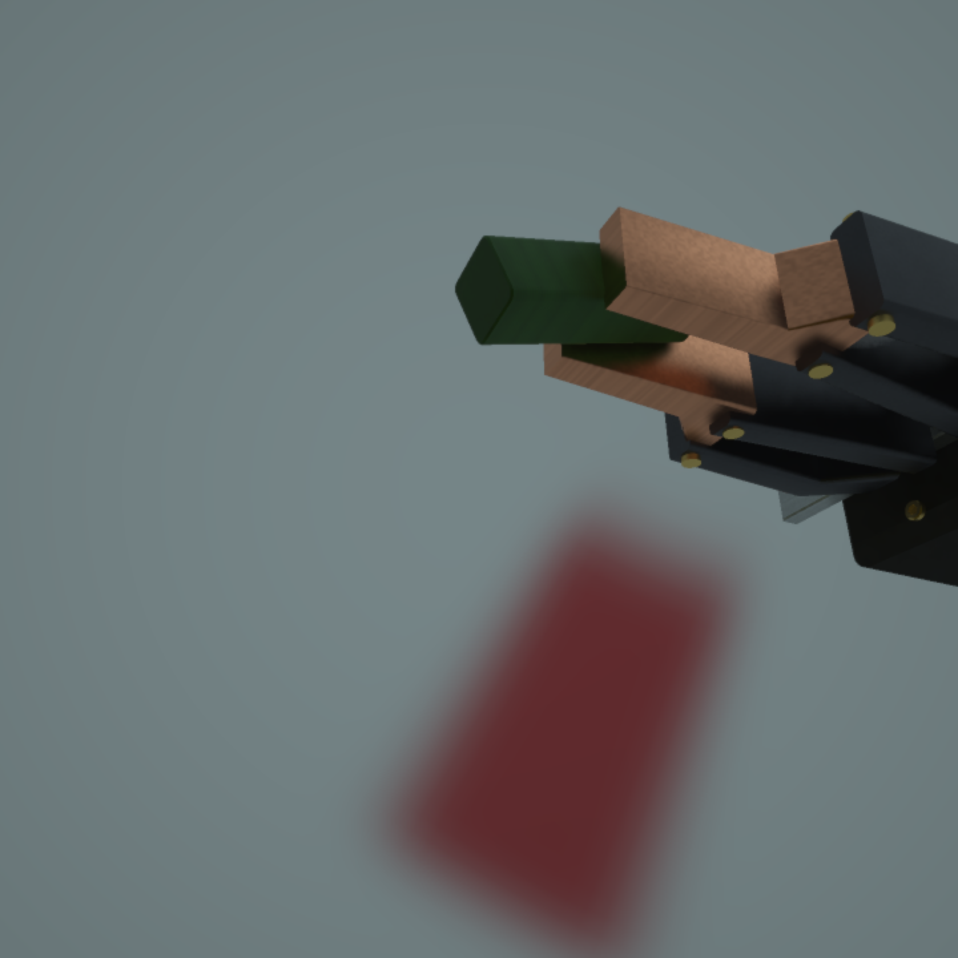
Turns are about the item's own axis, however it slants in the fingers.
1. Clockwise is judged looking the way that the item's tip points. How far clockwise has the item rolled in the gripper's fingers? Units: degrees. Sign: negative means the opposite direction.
7
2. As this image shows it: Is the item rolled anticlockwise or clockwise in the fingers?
Anticlockwise
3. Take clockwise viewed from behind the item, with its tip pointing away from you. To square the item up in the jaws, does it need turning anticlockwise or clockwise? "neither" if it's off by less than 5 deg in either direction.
Anticlockwise
